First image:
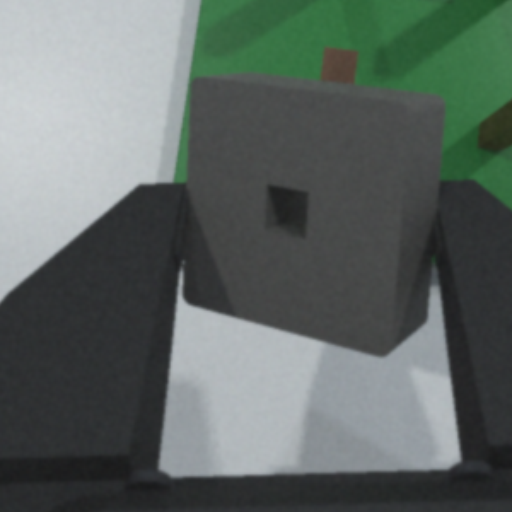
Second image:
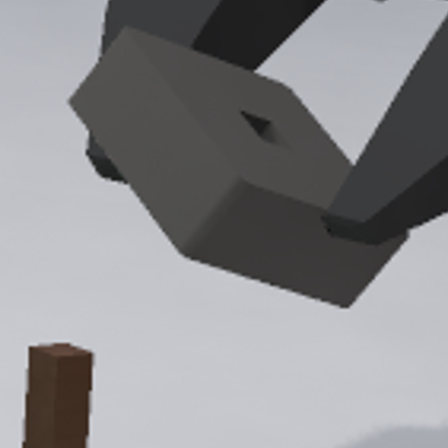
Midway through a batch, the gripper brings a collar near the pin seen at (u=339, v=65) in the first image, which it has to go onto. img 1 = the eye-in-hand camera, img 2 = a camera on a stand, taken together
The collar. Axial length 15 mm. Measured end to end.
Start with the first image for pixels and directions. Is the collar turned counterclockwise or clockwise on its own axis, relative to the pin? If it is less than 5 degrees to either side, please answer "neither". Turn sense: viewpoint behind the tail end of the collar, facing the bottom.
neither

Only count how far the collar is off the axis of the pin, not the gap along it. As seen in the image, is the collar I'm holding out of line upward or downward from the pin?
downward

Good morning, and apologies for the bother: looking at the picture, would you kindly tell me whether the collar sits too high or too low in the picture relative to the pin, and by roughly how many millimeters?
Too low, by 27 mm

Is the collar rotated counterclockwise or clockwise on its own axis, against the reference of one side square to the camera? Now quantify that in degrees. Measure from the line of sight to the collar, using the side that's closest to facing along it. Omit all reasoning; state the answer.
clockwise, 27 degrees

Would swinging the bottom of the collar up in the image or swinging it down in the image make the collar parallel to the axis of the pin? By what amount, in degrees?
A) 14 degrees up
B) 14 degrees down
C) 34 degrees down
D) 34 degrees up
B

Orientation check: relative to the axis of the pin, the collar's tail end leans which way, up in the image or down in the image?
down

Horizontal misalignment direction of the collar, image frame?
left

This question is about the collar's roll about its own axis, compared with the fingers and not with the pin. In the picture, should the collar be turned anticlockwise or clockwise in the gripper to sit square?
anticlockwise

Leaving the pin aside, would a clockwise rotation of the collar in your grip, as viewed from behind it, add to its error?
Yes

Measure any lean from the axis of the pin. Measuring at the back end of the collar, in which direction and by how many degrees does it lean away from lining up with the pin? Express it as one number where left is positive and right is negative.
+30°

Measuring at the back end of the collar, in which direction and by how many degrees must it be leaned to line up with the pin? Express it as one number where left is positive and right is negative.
-30°
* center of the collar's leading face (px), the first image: [331, 194]
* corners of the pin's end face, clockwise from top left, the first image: [324, 46], [358, 51], [354, 84], [320, 79]
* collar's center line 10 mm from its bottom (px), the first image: [302, 205]
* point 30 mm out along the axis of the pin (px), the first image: [347, 24]
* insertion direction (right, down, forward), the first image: [-0.06, 0.16, 0.99]
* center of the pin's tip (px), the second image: [61, 349]
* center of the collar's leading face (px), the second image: [207, 204]
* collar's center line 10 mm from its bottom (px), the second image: [247, 155]
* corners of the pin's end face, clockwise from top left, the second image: [29, 346], [65, 342], [93, 352], [57, 356]
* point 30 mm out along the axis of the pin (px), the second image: [74, 152]
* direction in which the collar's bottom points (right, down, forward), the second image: [-0.52, 0.75, 0.41]
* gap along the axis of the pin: 0.020 m
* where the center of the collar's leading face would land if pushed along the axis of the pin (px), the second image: [197, 332]
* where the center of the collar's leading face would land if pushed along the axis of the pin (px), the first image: [327, 202]
